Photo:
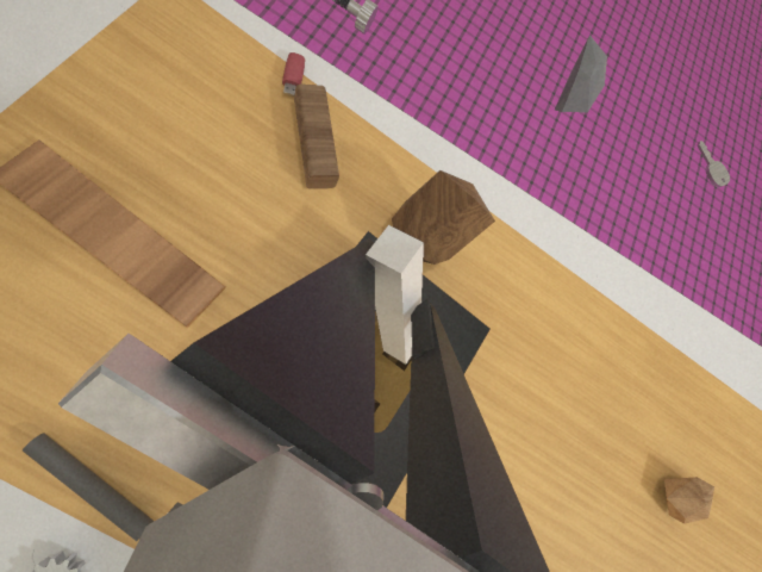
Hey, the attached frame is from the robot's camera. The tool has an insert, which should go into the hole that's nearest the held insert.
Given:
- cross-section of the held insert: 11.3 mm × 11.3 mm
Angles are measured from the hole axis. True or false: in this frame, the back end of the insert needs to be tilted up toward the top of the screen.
False
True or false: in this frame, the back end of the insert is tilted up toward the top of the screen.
True
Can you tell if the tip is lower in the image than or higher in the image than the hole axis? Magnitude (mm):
Higher, 1.8 mm
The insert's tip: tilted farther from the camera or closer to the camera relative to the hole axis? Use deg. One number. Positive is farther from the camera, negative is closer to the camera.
+16
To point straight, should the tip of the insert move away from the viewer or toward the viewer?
toward
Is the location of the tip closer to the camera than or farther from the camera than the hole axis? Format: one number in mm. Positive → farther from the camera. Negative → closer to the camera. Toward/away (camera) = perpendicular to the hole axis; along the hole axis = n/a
-2.4
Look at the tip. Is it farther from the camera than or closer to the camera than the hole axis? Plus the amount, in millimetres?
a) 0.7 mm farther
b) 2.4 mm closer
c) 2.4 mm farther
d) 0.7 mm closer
b
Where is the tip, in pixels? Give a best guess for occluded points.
(401, 346)
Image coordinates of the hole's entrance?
(400, 351)
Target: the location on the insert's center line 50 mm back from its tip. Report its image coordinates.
(397, 293)
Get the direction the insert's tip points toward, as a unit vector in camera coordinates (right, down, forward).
[0.06, 0.47, 0.88]
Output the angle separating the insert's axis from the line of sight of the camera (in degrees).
20 deg
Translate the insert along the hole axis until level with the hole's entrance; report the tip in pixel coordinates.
(395, 348)
